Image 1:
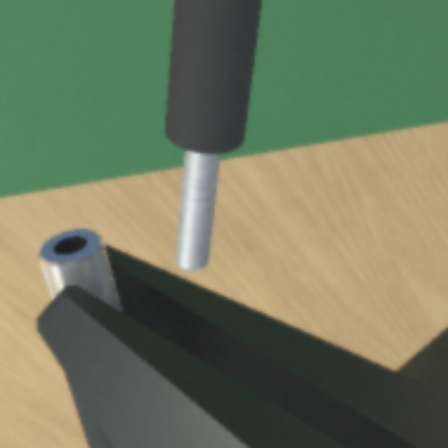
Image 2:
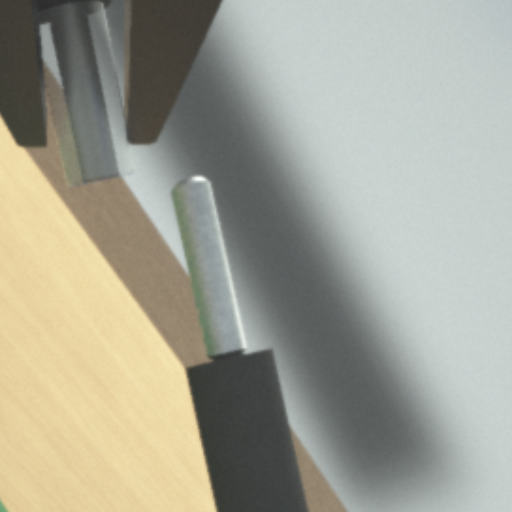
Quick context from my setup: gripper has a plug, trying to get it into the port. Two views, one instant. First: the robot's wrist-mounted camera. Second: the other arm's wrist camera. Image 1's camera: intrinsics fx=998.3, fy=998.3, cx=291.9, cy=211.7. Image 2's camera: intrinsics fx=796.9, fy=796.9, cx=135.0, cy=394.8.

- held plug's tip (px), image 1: (191, 263)
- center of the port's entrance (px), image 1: (70, 245)
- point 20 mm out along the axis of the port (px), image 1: (29, 108)
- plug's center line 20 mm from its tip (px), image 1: (206, 117)
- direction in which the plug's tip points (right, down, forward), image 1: [-0.14, 0.82, 0.55]
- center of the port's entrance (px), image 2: (101, 180)
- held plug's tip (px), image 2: (188, 181)
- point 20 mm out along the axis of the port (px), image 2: (134, 339)
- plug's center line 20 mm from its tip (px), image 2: (232, 378)
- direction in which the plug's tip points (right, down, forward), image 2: [-0.22, -0.98, 0.00]
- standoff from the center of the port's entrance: 2 mm
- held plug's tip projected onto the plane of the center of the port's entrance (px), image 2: (185, 162)
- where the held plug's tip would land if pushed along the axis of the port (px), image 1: (194, 276)
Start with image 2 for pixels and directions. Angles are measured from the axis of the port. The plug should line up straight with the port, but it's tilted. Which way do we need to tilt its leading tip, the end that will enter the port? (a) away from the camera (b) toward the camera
b
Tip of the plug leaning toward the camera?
No
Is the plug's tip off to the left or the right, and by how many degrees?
The left, 2°
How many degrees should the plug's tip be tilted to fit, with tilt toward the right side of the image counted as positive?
2°
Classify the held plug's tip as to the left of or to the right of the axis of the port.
right
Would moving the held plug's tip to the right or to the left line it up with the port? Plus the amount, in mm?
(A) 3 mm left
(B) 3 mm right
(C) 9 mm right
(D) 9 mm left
D
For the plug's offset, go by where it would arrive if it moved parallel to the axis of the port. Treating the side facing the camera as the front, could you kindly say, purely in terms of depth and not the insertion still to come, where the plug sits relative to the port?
In front of it
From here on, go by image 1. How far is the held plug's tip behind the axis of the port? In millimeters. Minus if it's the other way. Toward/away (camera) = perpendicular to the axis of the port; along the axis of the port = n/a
-14
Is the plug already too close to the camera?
Yes
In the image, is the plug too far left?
No
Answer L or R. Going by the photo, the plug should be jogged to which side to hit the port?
L
